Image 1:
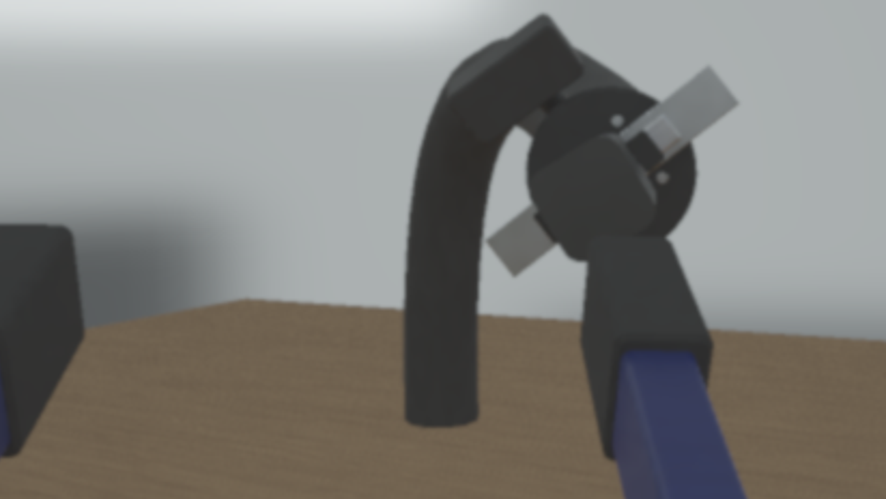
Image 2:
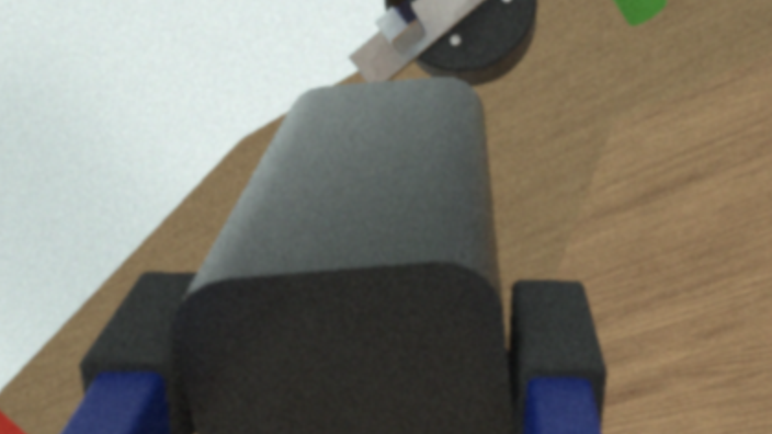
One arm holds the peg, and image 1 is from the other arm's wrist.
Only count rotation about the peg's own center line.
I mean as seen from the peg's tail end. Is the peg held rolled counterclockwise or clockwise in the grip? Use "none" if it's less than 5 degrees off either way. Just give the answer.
counterclockwise
